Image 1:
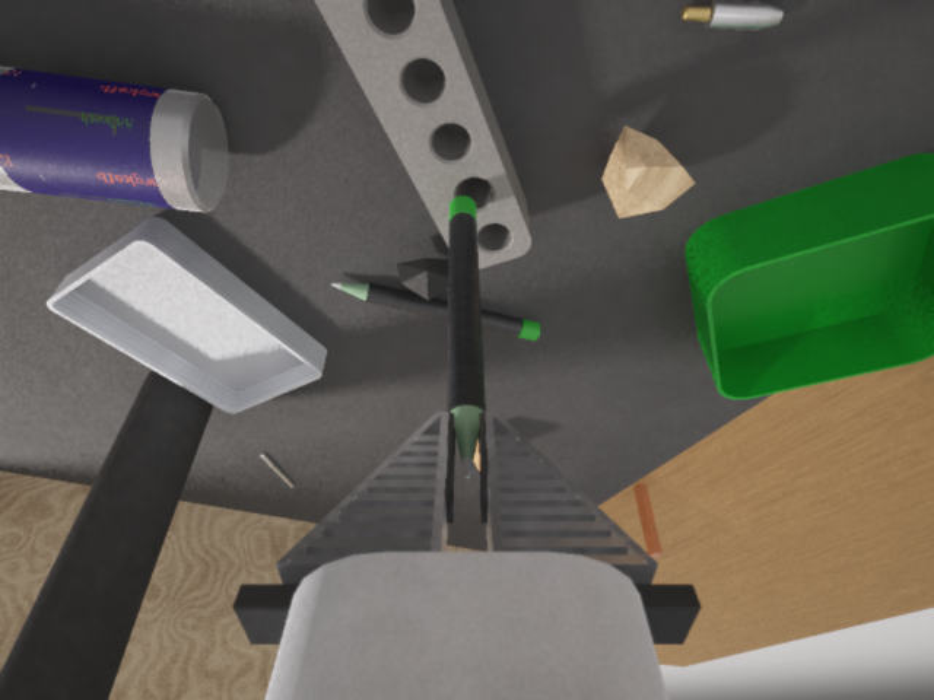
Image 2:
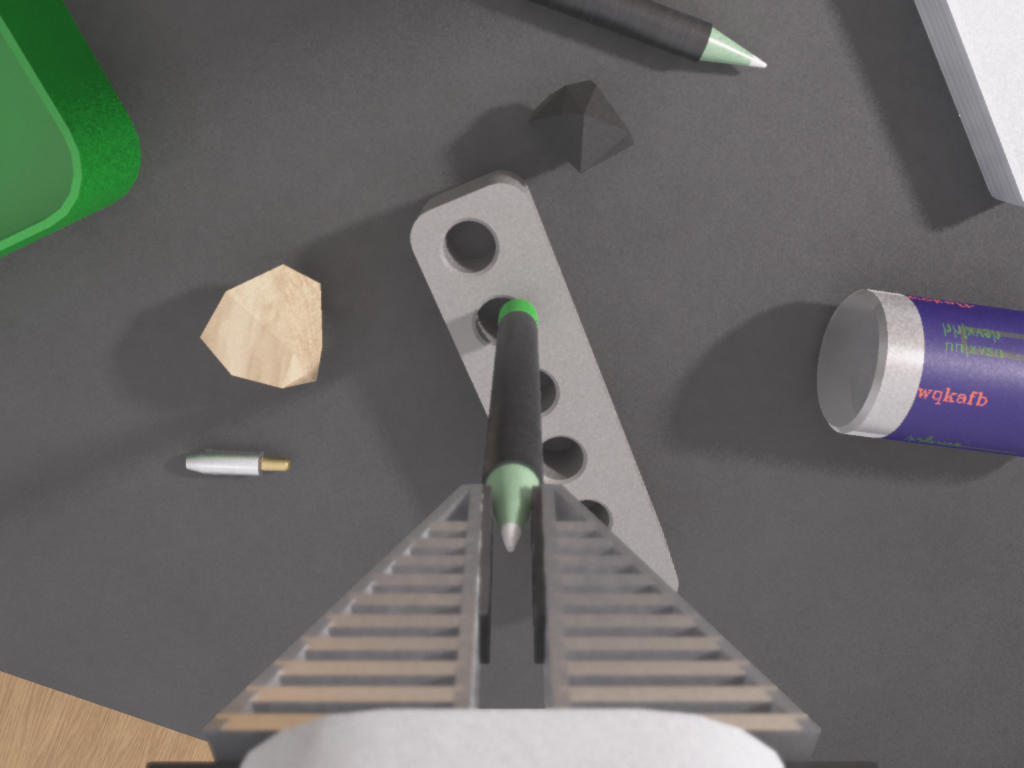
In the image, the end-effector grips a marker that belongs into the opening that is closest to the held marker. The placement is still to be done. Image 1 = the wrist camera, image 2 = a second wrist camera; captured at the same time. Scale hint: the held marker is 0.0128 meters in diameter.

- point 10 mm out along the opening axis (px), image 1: (474, 207)
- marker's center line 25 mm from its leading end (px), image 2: (517, 340)
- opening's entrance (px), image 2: (501, 323)
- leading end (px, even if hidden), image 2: (518, 316)
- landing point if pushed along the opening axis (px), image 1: (462, 201)
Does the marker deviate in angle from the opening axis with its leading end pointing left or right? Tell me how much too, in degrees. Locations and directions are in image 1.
1° left
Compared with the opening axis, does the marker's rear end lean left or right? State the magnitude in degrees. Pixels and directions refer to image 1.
1° right
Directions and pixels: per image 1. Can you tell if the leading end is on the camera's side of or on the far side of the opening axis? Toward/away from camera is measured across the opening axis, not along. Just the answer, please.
far side
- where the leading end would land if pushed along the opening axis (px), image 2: (518, 313)
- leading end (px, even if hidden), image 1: (462, 206)
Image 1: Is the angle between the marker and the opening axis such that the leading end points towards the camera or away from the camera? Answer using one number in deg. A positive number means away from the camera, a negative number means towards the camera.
1
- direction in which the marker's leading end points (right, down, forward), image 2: [0.02, -0.37, 0.93]
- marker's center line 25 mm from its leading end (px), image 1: (463, 238)
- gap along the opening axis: 4.0 mm
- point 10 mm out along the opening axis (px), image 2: (500, 332)
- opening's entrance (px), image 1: (474, 195)
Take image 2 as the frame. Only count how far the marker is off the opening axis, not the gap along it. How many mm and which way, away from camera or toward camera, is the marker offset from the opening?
3.6 mm toward the camera.
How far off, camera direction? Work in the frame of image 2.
3.6 mm too close to the camera.
